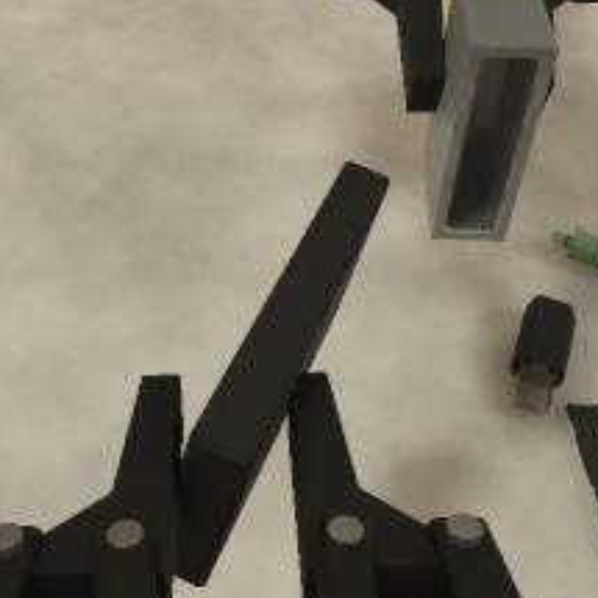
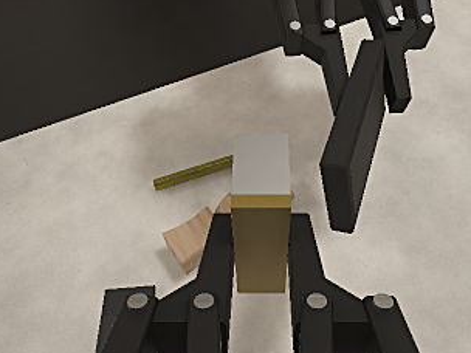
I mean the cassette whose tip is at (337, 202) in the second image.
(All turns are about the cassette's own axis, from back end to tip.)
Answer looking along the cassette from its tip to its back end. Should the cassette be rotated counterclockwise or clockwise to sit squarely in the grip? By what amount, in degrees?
Clockwise, 12°
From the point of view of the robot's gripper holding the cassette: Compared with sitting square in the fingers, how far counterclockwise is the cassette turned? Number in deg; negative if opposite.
-12
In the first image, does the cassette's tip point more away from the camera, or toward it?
Away
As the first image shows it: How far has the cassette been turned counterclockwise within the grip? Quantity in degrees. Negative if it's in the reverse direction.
-12
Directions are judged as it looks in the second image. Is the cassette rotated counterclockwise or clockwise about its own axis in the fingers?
Counterclockwise
